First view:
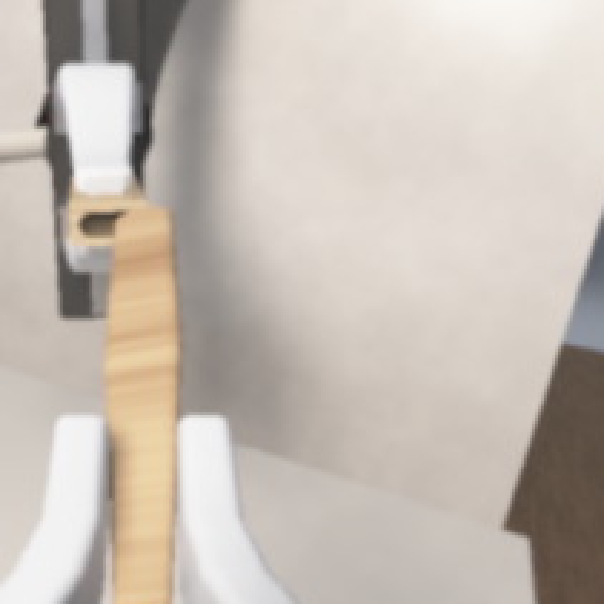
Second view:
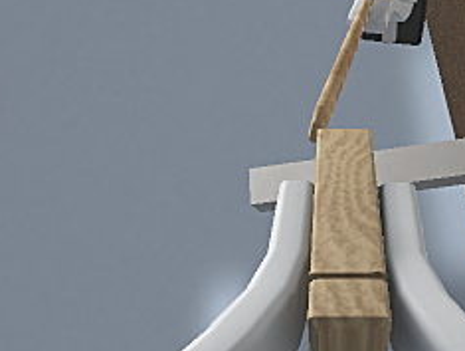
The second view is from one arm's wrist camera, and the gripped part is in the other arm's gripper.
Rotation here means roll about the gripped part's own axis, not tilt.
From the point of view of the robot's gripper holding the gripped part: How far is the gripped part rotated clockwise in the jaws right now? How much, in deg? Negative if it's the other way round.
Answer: -13.0
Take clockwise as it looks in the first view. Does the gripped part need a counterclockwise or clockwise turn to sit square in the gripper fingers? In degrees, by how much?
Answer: 13.0° clockwise
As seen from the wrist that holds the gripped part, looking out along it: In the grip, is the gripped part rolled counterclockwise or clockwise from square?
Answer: counterclockwise
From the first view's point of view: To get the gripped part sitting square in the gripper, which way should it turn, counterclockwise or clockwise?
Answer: clockwise
